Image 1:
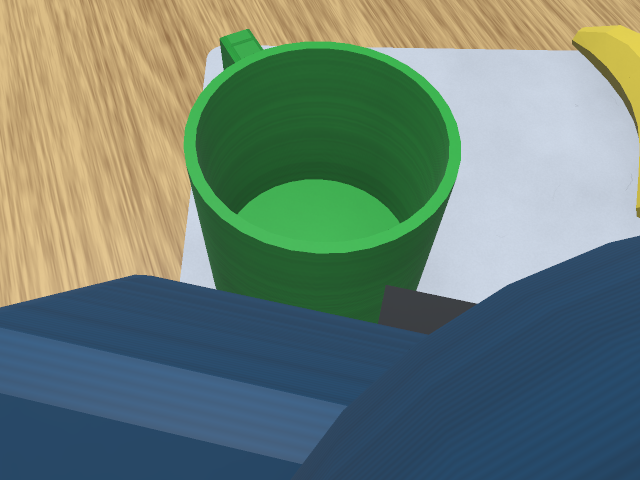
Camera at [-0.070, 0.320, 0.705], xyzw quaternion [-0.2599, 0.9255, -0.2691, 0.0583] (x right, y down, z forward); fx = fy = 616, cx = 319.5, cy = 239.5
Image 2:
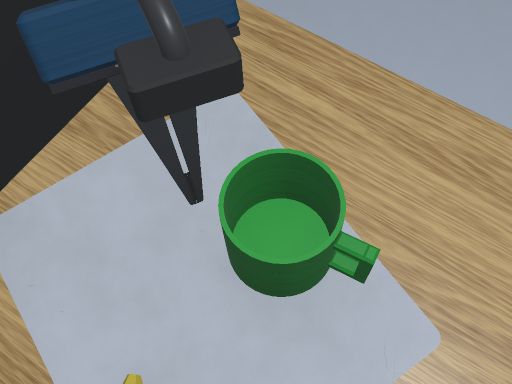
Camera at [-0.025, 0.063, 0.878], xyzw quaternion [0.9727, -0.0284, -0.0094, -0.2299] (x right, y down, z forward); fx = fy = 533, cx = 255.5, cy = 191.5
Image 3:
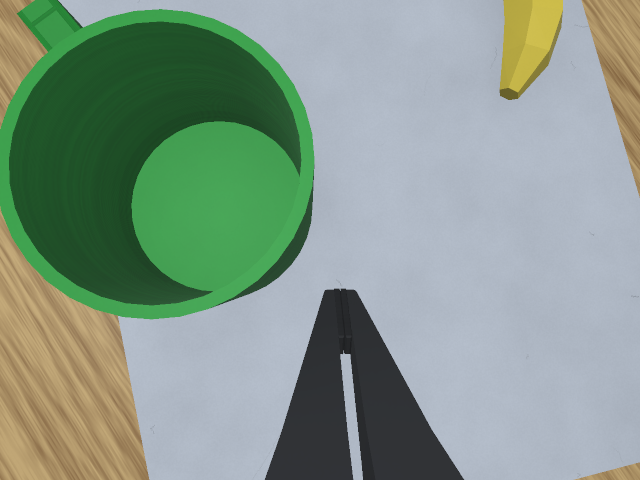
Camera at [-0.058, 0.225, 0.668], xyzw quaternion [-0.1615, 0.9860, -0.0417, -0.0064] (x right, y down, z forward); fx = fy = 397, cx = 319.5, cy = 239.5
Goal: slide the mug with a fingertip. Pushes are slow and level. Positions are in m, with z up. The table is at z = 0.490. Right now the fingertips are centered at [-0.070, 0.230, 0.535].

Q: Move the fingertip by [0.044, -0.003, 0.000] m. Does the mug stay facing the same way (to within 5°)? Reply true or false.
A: false

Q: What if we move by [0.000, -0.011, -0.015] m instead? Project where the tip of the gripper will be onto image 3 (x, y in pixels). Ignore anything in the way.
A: [346, 264]

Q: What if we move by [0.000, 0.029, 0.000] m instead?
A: [311, 380]

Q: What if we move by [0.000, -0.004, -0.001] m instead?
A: [344, 284]

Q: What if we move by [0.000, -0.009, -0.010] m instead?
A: [344, 271]

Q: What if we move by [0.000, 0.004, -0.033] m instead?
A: [330, 301]
